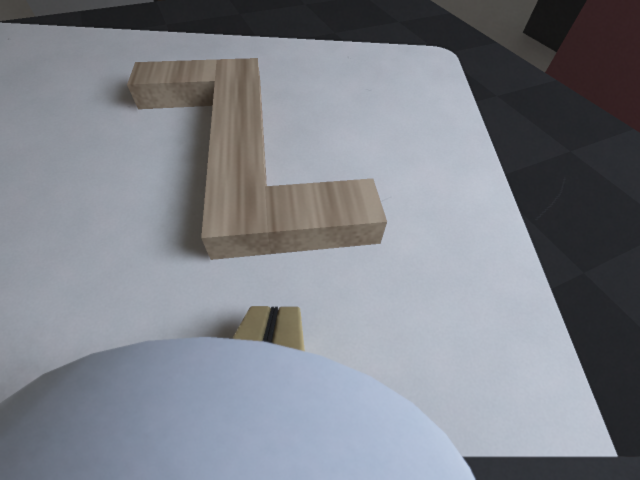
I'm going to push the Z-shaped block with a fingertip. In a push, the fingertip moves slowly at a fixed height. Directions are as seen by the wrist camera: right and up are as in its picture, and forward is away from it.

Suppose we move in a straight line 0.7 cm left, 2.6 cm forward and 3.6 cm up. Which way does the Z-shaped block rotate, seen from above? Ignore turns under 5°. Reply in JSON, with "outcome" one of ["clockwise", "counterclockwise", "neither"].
{"outcome": "neither"}

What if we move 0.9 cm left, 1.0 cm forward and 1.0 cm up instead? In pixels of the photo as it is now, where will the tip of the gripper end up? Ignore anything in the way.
[251, 284]

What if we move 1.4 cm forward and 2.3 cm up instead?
[280, 243]

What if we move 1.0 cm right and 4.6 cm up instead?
[308, 166]
